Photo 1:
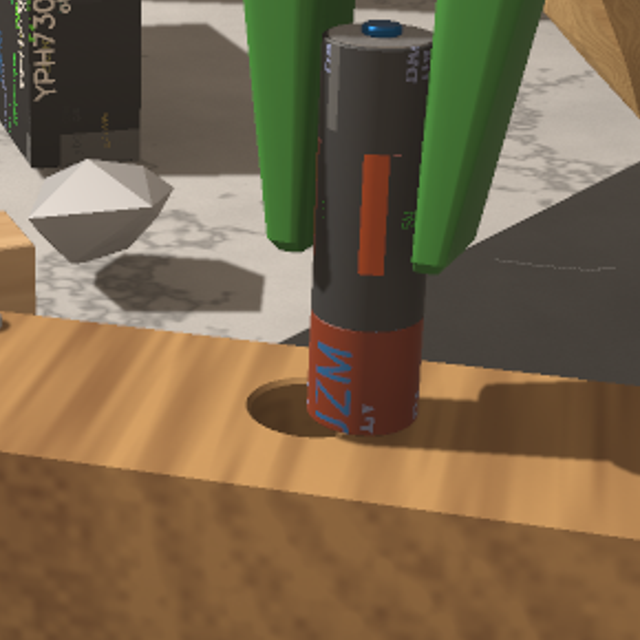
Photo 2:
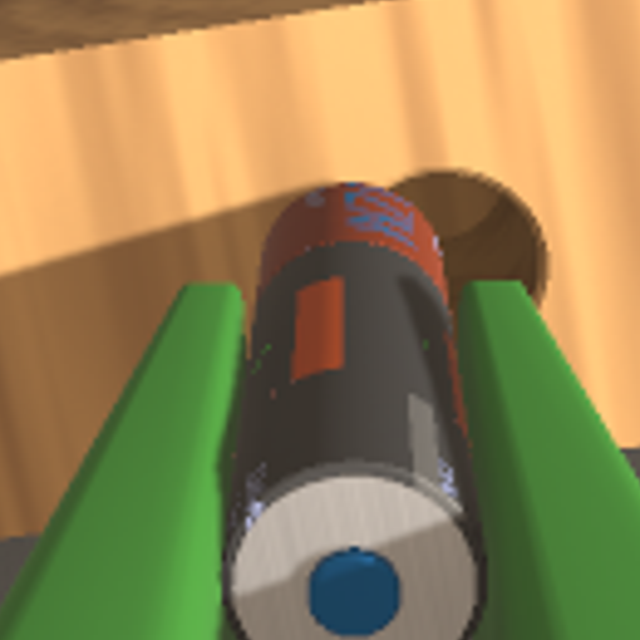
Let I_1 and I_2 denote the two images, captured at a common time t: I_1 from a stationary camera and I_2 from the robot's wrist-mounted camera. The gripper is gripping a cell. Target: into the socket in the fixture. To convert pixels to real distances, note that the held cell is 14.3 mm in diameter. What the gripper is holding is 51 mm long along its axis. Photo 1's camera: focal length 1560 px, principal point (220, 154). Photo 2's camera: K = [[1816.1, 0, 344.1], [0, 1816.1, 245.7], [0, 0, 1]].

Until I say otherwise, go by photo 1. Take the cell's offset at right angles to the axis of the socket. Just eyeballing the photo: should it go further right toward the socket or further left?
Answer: It should go further left.

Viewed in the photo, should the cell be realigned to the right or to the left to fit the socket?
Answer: Left

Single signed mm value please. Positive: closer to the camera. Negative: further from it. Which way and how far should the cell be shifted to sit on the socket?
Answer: -2.7

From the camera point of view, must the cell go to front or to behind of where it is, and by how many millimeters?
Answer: To behind, 2.7 mm
